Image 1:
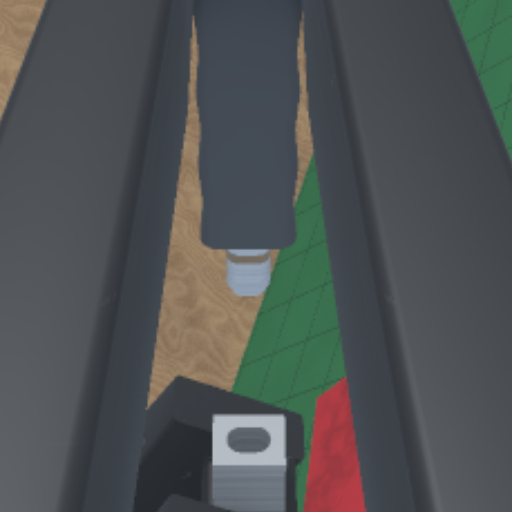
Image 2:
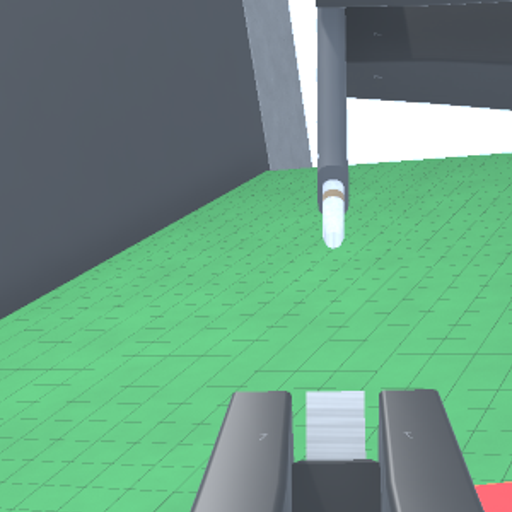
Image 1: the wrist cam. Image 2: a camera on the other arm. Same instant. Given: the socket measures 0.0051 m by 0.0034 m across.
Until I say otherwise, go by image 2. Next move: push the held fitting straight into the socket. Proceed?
Yes. It's lined up and straight, so guide it straight in.
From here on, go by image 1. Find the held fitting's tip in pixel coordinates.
x=248, y=288
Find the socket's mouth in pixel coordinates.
x=248, y=439
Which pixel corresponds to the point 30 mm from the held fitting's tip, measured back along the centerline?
x=247, y=72
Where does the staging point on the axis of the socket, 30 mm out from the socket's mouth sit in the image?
x=248, y=261
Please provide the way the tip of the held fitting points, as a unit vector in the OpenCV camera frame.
[0.00, 0.83, 0.56]
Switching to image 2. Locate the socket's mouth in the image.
x=335, y=410
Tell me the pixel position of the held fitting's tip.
x=333, y=240
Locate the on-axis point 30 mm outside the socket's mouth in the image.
x=333, y=215
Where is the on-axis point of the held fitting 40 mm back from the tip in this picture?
x=331, y=28
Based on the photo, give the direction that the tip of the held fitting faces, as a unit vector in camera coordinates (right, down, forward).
[0.00, 0.88, -0.48]
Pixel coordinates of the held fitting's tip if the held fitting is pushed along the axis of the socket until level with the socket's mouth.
x=335, y=410
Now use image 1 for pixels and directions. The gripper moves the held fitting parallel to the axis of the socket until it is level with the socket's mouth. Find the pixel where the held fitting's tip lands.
x=248, y=439
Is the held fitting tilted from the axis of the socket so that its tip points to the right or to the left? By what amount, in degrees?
0 degrees
